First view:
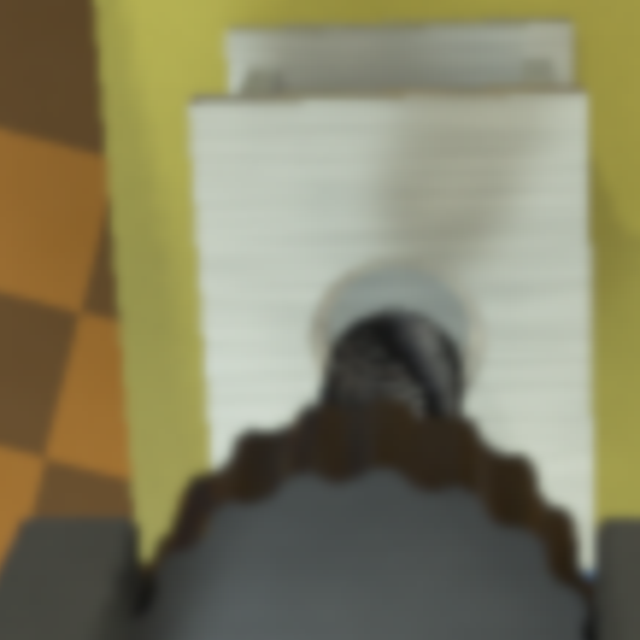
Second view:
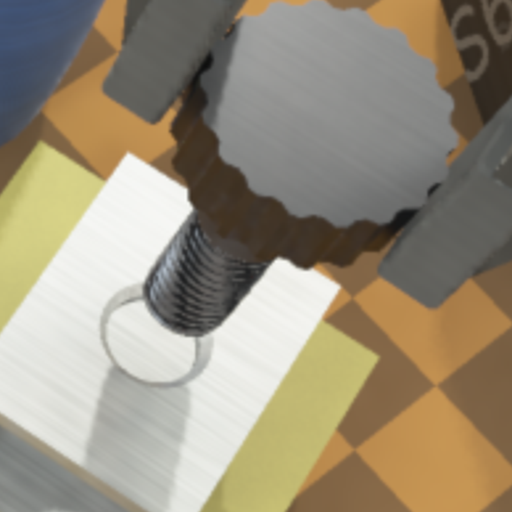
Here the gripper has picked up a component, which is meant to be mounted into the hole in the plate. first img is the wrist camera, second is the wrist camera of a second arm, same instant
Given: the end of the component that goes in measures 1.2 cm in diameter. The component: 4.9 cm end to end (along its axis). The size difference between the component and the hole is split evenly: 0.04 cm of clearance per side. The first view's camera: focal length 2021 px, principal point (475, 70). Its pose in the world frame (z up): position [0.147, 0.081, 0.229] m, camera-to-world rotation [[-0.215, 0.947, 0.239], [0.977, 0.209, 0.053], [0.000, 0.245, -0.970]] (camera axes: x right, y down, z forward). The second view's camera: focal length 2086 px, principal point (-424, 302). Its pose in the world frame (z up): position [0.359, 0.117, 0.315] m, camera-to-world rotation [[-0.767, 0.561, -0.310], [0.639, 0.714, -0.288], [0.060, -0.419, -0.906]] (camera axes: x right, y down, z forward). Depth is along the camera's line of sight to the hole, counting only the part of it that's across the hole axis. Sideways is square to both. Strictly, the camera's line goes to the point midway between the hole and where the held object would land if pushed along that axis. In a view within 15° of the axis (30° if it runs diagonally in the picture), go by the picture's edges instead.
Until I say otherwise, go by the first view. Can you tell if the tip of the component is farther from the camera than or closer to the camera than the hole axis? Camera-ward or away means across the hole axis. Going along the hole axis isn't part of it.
closer
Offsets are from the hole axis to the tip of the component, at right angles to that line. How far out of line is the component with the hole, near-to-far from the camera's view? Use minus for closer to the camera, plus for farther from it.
-1.2 mm
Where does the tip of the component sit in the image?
(394, 372)
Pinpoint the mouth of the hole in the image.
(397, 341)
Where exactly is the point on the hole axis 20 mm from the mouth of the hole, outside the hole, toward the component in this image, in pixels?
(388, 436)
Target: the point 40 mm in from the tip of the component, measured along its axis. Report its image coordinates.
(369, 615)
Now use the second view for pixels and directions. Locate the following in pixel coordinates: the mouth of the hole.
(156, 334)
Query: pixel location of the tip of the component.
(185, 297)
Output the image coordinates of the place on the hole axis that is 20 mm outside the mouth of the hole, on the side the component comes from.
(205, 270)
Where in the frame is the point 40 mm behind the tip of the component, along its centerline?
(299, 149)
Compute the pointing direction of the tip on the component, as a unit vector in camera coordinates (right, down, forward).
[-0.06, 0.42, 0.91]
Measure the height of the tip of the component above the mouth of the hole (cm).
1.00 cm
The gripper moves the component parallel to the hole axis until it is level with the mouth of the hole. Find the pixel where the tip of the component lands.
(161, 328)
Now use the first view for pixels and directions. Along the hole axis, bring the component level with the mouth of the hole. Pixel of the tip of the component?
(398, 328)
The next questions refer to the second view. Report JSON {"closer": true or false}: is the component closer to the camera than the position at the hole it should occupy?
{"closer": false}
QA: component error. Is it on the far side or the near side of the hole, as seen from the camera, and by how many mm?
Far side, 1.2 mm
